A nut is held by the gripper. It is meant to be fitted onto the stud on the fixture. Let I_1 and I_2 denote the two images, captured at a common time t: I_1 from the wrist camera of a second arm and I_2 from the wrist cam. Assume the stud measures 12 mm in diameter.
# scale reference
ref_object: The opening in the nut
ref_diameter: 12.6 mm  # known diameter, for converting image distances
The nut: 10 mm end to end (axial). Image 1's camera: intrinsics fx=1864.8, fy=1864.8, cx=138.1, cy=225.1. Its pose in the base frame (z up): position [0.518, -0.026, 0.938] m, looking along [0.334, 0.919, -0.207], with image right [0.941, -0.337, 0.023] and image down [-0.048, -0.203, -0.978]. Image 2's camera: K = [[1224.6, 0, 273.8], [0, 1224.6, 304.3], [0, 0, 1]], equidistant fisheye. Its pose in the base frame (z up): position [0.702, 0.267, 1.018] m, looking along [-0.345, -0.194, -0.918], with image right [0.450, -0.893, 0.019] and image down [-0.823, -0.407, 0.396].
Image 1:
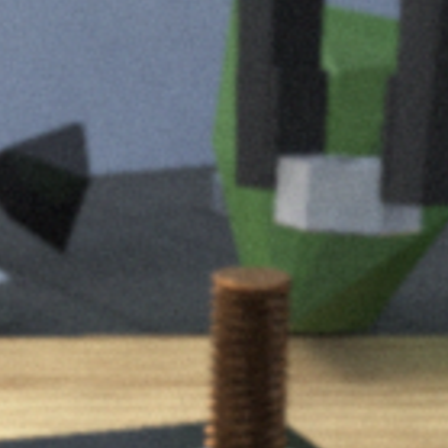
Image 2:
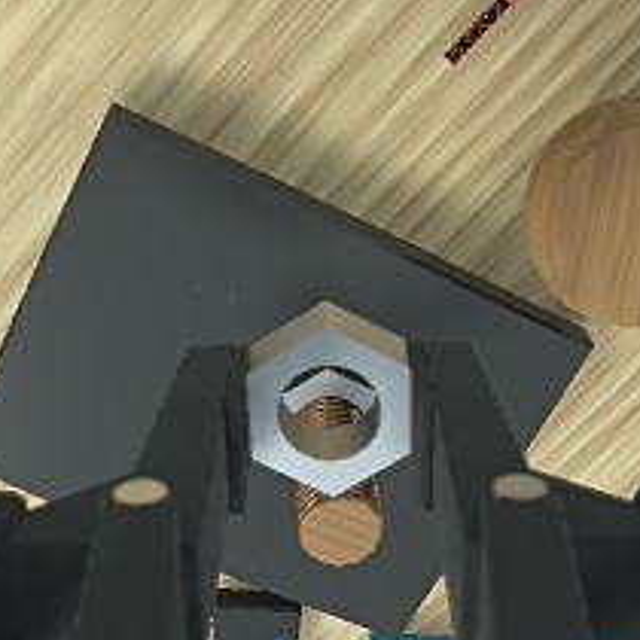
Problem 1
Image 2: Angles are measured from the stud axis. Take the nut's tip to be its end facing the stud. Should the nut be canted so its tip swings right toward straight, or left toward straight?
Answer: Left
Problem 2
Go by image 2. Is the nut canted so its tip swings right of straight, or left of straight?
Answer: Right
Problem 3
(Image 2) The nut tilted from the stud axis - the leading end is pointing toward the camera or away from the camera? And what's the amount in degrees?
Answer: away, 5 degrees
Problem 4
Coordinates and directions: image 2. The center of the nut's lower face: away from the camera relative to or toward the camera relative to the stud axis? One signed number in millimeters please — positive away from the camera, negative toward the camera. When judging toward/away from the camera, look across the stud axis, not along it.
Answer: -25.3
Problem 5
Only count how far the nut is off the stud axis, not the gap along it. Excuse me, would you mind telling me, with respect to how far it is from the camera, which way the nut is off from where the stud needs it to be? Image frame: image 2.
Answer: Too near the camera
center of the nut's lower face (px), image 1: (347, 227)
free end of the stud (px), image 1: (252, 275)
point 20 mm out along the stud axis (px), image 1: (257, 137)
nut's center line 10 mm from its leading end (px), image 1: (350, 162)
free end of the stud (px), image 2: (341, 532)
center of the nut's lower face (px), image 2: (329, 382)
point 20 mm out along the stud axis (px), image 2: (351, 620)
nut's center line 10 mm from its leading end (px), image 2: (329, 413)
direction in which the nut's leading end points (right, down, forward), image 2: [0.04, -0.31, 0.95]
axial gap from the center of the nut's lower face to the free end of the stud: 3.2 mm
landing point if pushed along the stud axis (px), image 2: (327, 371)
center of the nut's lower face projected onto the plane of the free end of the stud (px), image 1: (346, 247)
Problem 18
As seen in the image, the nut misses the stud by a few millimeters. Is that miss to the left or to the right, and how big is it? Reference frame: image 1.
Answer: To the right, 13.7 mm
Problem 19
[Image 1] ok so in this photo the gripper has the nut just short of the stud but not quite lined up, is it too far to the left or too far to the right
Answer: too far to the right
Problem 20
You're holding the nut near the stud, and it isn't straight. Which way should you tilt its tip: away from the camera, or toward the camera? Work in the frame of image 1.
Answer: away
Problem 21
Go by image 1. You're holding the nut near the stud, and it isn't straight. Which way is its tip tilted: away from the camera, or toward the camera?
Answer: toward
